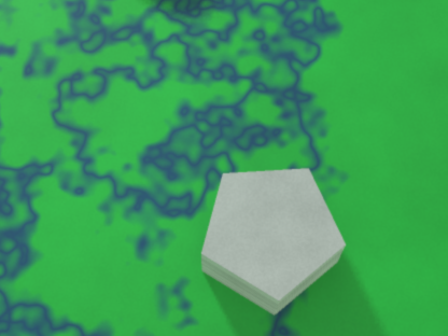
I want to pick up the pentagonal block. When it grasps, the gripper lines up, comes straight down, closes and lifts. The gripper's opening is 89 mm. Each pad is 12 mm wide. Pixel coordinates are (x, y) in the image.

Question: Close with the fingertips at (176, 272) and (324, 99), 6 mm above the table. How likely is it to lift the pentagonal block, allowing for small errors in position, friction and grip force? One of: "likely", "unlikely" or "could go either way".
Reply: could go either way
